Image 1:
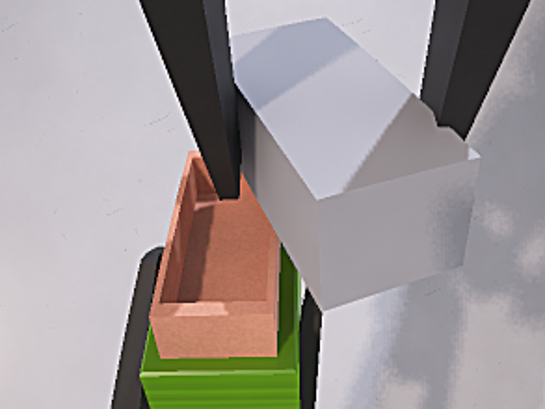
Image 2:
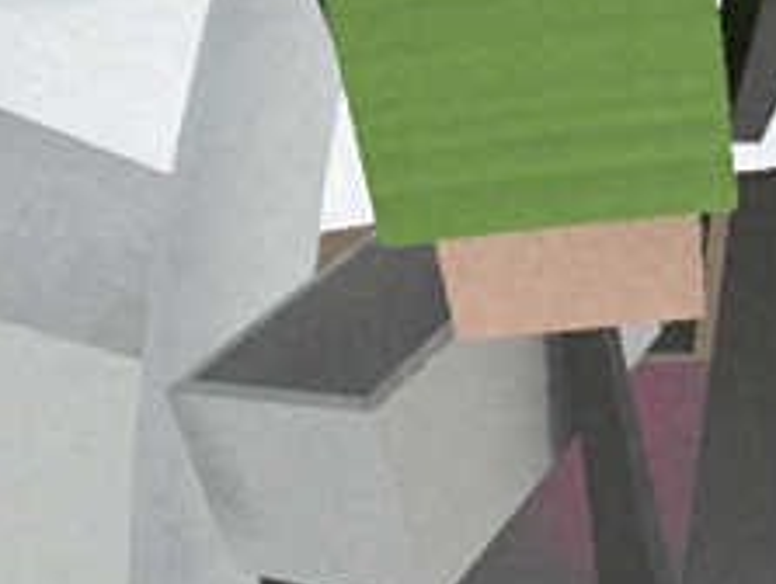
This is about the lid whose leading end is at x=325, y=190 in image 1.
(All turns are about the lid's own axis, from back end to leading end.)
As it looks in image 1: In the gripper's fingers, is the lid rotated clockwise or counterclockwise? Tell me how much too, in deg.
Counterclockwise, 22°

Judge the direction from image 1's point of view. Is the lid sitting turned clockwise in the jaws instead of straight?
No

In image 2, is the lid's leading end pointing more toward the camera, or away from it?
Toward

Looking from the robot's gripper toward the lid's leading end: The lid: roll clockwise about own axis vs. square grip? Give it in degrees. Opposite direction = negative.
-22

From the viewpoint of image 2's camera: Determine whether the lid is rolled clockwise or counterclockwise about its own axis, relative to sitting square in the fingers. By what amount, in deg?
Clockwise, 22°
